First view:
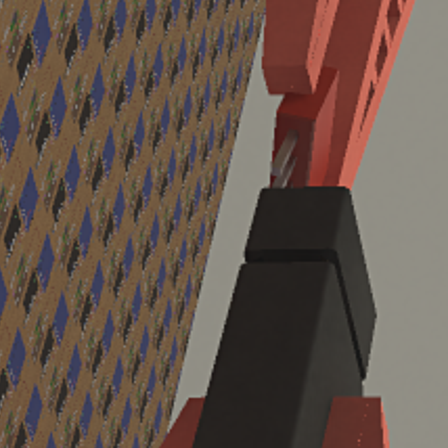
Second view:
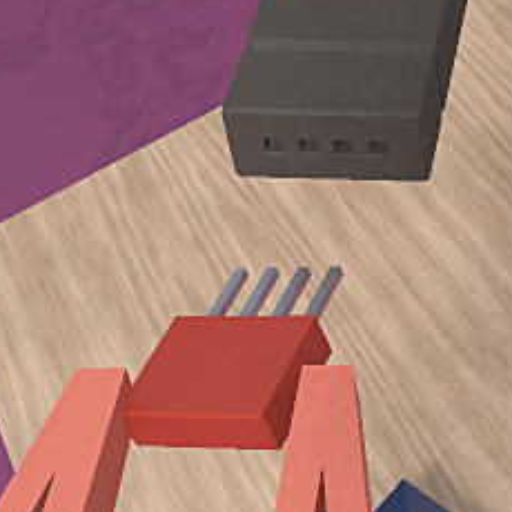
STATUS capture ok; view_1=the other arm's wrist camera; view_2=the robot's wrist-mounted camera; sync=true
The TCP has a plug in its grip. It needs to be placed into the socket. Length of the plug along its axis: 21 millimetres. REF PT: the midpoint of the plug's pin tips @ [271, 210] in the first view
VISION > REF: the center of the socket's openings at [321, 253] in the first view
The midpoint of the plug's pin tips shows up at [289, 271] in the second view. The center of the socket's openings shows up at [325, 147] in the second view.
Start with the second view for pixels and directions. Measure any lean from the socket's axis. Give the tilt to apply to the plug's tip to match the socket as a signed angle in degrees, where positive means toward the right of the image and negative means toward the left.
-11°
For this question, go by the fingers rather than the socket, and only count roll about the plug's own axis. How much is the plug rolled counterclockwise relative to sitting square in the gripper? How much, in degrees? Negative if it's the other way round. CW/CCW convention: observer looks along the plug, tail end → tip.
13
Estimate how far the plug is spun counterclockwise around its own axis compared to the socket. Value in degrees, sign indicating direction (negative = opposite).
13
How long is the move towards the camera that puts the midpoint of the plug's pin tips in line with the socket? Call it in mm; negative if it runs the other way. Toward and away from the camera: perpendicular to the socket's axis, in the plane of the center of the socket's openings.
8
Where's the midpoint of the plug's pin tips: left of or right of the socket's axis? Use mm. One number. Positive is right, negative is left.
0
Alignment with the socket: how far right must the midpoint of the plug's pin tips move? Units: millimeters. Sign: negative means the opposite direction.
0
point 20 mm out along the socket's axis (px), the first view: [347, 129]
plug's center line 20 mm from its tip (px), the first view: [313, 121]
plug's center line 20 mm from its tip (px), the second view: [201, 424]
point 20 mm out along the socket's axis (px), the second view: [282, 298]
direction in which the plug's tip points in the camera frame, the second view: [0.26, -0.64, 0.72]
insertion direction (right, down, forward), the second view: [0.08, -0.69, 0.72]
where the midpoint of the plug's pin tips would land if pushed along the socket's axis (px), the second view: [309, 202]
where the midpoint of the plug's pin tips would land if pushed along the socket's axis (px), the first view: [256, 273]
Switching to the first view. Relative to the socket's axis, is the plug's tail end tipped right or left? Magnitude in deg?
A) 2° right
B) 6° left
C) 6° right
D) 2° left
C
